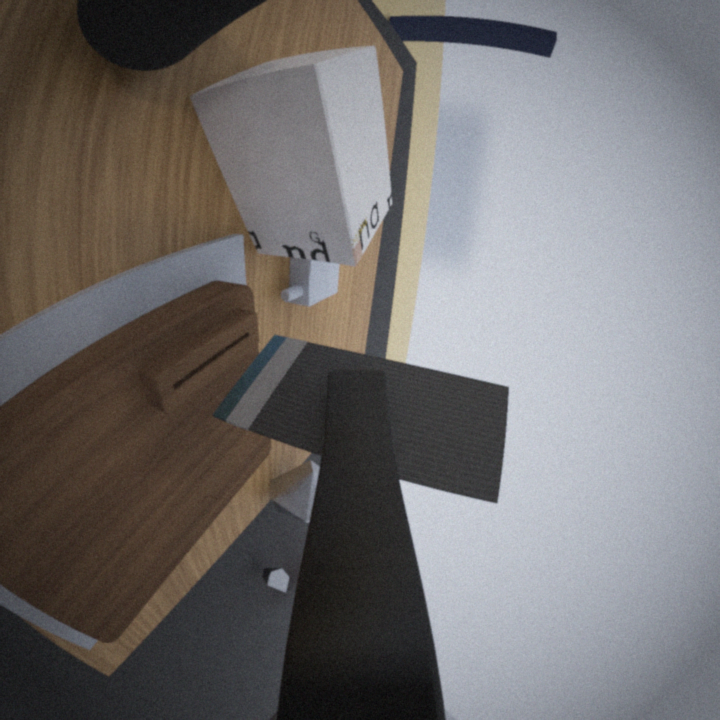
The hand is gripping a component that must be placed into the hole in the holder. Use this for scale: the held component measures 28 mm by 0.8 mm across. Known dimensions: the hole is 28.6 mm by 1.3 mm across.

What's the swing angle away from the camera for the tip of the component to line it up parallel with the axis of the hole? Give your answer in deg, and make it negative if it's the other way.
0
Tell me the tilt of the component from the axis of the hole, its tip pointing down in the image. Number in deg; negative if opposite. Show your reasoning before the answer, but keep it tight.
Tip at (245, 372)
50 mm back along its center line: (460, 428)
If it were straight, that would be at (457, 438)
The difference has a component of 11.0 px up in the image
At about 5.11 px/mm, that's 11.0 / 5.11 = 2.2 mm
Its rear end leans asin(2.2 / 50) = 3° that way, so its tip points down in the image
Answer: 3
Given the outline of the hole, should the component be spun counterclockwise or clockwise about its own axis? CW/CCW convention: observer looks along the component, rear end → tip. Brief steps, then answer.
Across its tip, its midline runs from (213, 414) to (274, 336)
Matched to the hole, that would run from (209, 404) to (275, 346)
So it's rolled about 13° counterclockwise
Answer: Clockwise
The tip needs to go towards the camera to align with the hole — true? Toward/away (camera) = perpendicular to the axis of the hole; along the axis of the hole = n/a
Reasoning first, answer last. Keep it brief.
Tip at (245, 372), hole at (215, 357)
Gap along the axis ≈ 9.7 mm
Pushed straight in, it lands at (217, 362)
Its miss has a component of 3.1 px away from the camera
Scale that way ≈ 2.51 px/mm
Offset = 3.1 / 2.51 = 1.2 mm
Answer: Yes
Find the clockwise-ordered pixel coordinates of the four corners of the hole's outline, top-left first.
(173, 385), (249, 331), (249, 336), (175, 390)
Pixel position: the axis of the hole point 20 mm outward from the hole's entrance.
(279, 379)
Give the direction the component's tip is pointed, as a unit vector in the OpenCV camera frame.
[-0.94, -0.22, 0.28]
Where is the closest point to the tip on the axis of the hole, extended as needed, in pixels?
(244, 367)
